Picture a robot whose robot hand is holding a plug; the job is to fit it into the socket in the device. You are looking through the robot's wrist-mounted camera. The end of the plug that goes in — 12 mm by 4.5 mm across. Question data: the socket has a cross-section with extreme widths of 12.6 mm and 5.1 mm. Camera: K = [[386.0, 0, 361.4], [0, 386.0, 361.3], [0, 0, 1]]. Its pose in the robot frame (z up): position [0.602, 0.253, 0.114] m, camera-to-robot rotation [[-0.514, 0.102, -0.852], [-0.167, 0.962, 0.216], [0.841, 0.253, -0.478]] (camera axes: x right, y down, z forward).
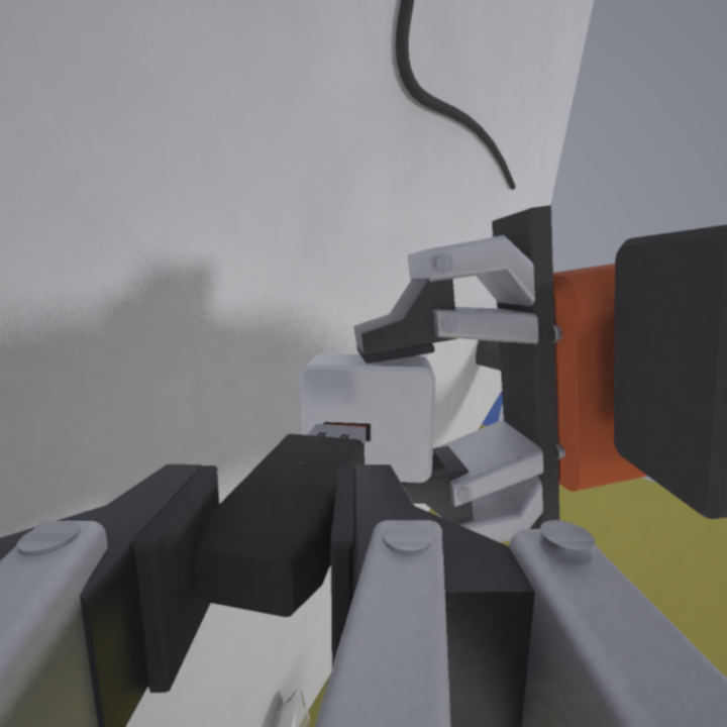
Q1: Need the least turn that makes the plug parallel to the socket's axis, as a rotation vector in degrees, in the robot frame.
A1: [1, -7, -3]
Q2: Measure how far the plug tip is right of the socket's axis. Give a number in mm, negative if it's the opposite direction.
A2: -1.3
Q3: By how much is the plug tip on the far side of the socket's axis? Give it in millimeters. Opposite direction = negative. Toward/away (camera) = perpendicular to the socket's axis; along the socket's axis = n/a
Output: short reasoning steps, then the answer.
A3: Tip at [340, 434], socket at [347, 431]
Gap along the axis ≈ 9.6 mm
Pushed straight in, it lands at [346, 419]
Its miss has a component of 10.7 px toward the camera
Scale that way ≈ 3.61 px/mm
Offset = 10.7 / 3.61 = 3.0 mm
Final answer: -3.0
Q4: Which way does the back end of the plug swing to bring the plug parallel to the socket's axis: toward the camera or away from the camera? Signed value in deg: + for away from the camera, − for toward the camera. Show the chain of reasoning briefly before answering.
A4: Tip at [340, 434]
30 mm back along its center line: [290, 509]
If it were straight, that would be at [313, 507]
The difference has a component of 11.2 px away from the camera
At about 5.53 px/mm, that's 11.2 / 5.53 = 2.0 mm
Its back end leans asin(2.0 / 30) = 4° that way, so its tip points toward the camera
Final answer: -4
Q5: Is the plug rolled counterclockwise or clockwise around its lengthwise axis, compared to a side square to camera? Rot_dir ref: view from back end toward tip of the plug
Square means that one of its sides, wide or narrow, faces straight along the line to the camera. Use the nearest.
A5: counterclockwise
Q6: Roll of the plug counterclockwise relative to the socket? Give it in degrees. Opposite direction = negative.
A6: 1
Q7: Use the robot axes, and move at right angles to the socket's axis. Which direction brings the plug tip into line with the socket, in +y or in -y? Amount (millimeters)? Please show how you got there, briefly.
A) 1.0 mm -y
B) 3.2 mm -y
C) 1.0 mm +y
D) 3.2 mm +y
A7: Move right ≈ 1.3 mm, along [-0.43, 0.16, 0.89]
Move away from the camera ≈ 3.0 mm, along [0.07, 0.99, -0.15]
y: 1.3 × 0.16 + 3.0 × 0.99 = 3.2 mm
Final answer: D
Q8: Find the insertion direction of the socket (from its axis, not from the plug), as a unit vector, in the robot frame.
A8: [-0.90, 0.00, -0.44]
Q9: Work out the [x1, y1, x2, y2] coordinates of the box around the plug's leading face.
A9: [316, 423, 365, 445]
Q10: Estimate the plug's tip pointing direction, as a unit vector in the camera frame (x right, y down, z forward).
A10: [0.21, -0.23, 0.95]
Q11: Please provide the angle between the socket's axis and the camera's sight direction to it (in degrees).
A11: 23 degrees
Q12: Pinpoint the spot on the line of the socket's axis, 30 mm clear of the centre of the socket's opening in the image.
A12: [326, 493]
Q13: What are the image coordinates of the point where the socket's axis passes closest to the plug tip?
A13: [341, 447]
